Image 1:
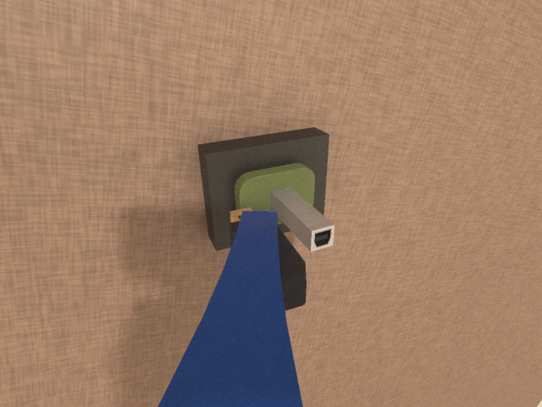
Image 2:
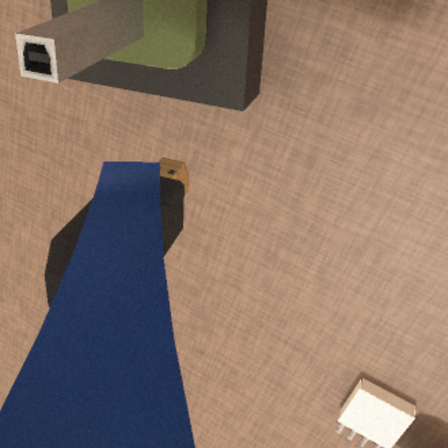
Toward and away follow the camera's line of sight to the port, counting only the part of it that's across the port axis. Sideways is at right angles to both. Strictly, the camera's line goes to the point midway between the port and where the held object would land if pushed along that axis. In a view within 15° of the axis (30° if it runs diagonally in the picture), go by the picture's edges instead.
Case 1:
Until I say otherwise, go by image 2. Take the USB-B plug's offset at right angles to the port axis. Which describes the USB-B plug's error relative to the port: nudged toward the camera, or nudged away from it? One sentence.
It's nudged toward the camera.
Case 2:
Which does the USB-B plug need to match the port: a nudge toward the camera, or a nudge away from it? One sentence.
It needs a nudge away from the camera.
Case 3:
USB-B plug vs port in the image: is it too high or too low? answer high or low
low
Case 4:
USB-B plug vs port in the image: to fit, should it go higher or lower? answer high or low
high
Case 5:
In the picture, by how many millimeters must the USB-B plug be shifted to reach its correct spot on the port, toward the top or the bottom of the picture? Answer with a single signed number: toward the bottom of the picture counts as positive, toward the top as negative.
-41.2 mm
